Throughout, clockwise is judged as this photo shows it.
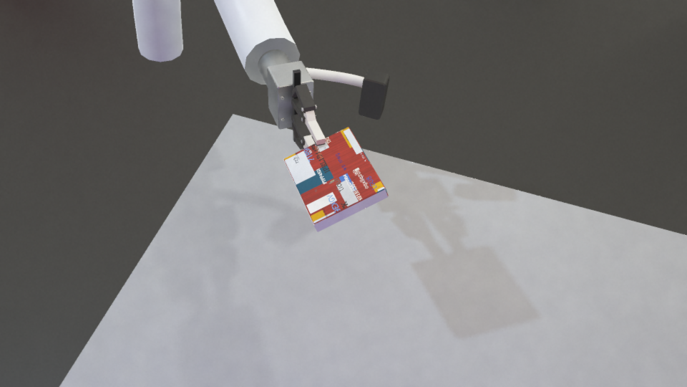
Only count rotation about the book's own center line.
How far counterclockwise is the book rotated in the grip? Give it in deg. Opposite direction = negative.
20
